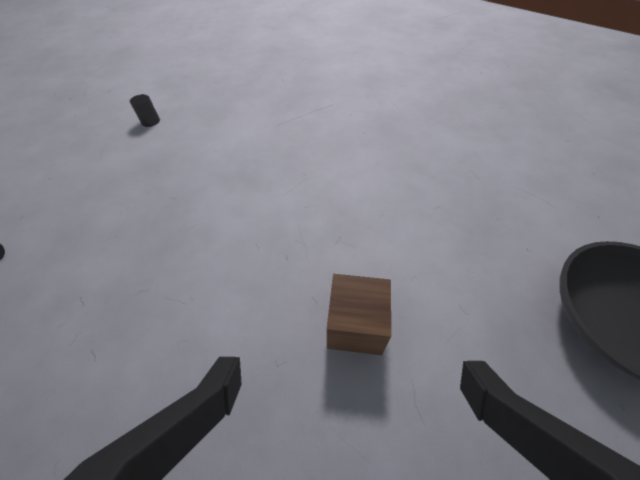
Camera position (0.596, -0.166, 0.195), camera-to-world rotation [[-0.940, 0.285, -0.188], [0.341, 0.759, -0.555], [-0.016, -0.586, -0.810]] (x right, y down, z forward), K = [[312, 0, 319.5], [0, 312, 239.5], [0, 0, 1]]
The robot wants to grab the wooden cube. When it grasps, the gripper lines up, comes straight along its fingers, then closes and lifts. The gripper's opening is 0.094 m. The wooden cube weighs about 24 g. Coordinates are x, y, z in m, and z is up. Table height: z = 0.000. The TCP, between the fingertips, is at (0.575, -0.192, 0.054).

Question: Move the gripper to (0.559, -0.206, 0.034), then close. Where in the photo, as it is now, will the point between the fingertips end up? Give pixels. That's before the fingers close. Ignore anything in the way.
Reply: (366, 343)

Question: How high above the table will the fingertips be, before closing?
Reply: 0.034 m

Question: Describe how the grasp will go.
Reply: The fingers miss it, and close on air.

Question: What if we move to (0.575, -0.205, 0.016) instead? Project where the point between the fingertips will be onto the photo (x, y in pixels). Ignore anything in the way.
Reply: (336, 365)

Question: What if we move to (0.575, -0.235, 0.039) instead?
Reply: (317, 300)
